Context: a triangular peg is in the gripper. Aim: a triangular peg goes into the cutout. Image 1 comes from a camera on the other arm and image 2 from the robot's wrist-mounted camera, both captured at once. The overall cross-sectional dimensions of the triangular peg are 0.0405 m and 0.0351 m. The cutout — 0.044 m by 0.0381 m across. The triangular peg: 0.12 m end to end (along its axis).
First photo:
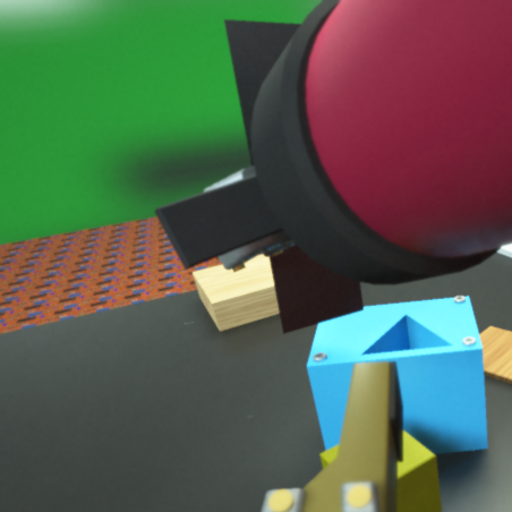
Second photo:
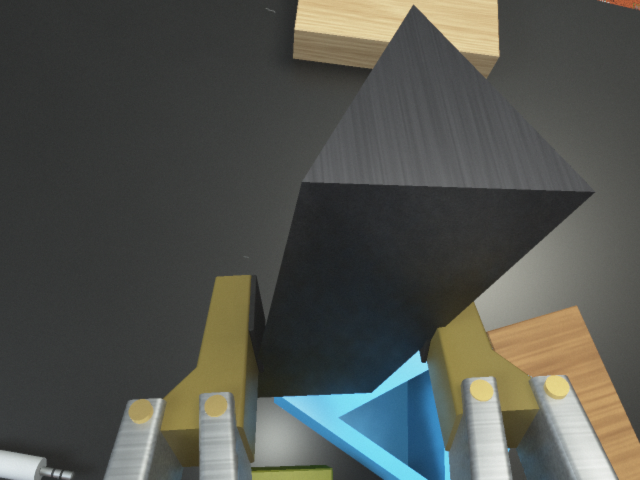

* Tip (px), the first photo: (313, 317)
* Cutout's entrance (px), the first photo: (406, 337)
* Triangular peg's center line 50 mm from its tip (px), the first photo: (294, 207)
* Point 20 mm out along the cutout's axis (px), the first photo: (401, 300)
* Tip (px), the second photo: (308, 359)
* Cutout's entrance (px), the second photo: (408, 422)
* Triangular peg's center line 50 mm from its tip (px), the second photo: (338, 303)
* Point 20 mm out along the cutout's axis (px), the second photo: (423, 420)
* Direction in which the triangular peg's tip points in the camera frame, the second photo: [-0.17, 0.47, 0.86]
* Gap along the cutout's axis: 18.2 mm
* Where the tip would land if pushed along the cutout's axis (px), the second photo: (305, 366)
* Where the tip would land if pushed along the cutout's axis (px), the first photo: (320, 350)
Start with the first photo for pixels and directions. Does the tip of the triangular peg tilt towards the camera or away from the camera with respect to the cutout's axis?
Towards
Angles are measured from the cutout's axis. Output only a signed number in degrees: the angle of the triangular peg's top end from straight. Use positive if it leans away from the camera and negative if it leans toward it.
10
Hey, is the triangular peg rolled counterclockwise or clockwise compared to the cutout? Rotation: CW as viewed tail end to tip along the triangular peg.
Counterclockwise
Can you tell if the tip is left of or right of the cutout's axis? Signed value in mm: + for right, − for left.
-41.6
